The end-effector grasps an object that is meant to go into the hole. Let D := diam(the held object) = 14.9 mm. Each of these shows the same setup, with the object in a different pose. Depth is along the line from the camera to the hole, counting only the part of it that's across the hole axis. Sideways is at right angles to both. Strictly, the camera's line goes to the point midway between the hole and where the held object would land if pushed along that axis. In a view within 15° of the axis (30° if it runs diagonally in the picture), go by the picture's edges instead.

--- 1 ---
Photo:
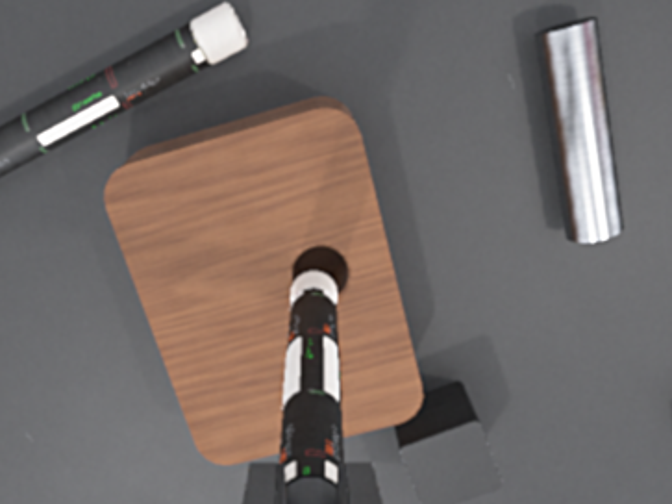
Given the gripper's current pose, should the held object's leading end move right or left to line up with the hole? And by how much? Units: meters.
right, 0.0027 m
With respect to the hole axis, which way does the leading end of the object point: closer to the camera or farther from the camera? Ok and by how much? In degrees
closer, 4°
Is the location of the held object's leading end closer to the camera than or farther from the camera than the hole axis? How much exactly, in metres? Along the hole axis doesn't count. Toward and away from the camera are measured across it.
farther, 0.0029 m
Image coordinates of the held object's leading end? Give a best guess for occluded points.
(313, 291)
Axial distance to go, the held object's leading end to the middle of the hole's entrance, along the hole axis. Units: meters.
0.0090 m

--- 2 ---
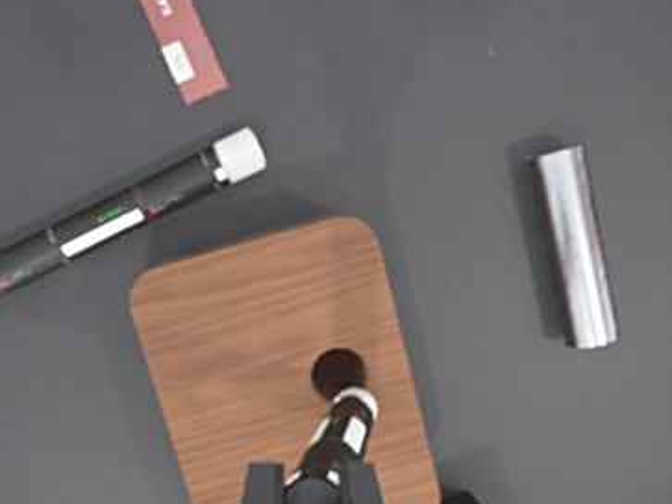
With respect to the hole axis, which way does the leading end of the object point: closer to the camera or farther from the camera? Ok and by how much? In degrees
farther, 9°
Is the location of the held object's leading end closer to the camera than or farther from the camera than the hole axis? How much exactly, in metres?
farther, 0.0123 m
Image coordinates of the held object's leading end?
(354, 409)
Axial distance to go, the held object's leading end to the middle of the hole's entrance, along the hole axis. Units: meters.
Hard to tell when looking along the axis: probably 0.0000 to 0.0130 m. A look from the side would settle it.

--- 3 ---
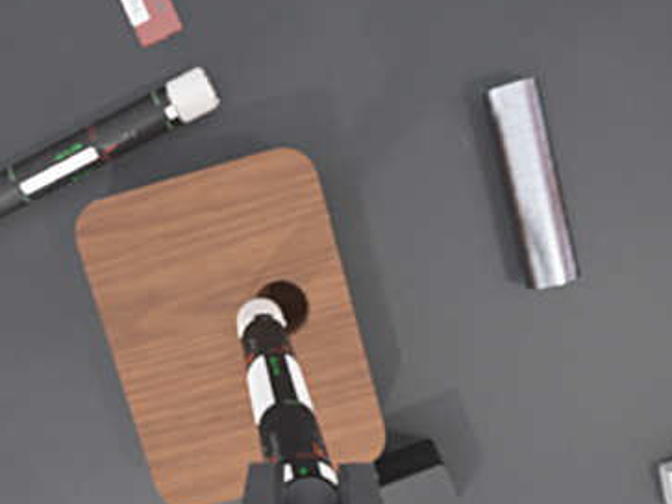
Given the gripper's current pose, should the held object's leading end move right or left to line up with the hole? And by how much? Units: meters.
right, 0.0065 m
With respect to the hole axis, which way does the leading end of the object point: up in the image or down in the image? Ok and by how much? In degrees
up, 13°
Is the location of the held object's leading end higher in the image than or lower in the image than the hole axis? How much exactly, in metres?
lower, 0.0022 m
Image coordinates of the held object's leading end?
(259, 319)
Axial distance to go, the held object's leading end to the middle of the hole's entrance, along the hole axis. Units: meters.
Hard to tell when looking along the axis: probably 0.0000 to 0.0210 m. A look from the side would settle it.

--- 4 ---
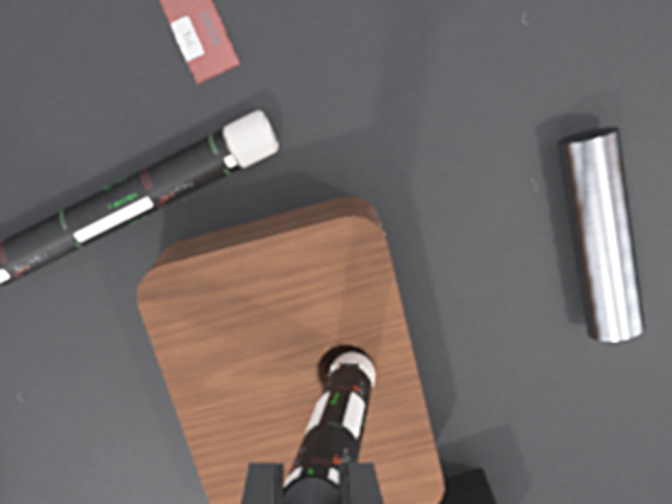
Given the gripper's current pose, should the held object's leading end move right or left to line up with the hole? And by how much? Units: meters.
left, 0.0026 m
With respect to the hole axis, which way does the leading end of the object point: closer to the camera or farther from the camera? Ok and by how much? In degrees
farther, 8°
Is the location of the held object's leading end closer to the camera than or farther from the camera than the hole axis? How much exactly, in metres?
closer, 0.0006 m
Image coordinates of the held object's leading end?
(352, 373)
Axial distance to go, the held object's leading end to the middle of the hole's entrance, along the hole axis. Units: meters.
0.0039 m

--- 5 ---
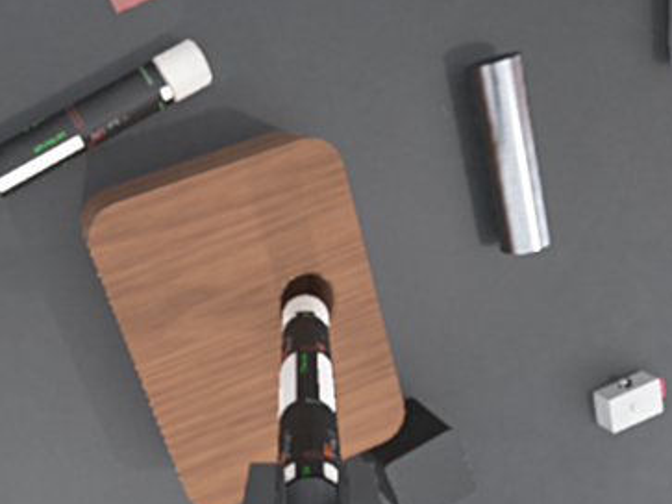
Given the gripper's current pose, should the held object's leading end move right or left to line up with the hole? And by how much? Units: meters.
right, 0.0031 m
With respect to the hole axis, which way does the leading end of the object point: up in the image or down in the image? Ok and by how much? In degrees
up, 4°
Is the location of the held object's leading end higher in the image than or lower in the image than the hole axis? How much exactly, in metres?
lower, 0.0031 m
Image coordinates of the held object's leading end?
(305, 315)
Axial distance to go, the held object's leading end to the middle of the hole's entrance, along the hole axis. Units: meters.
0.0061 m

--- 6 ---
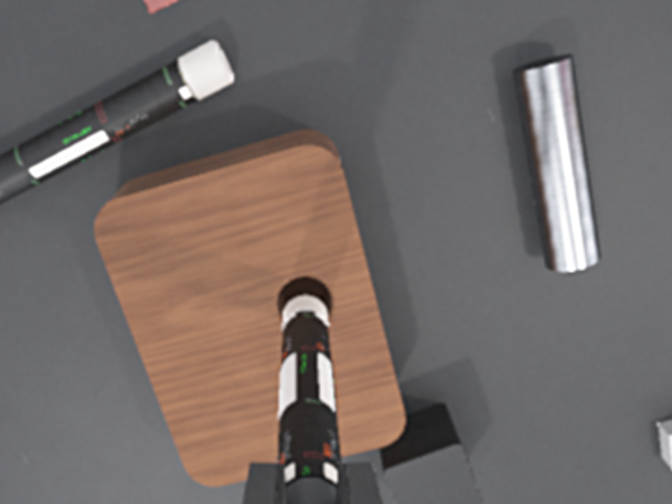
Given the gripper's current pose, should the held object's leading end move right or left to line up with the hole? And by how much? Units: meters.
0.0000 m
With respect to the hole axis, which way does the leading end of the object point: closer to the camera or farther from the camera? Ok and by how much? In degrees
0°
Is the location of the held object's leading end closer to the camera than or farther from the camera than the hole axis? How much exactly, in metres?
0.0000 m
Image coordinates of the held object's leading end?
(305, 315)
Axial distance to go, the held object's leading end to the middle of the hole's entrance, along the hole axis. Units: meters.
0.0121 m
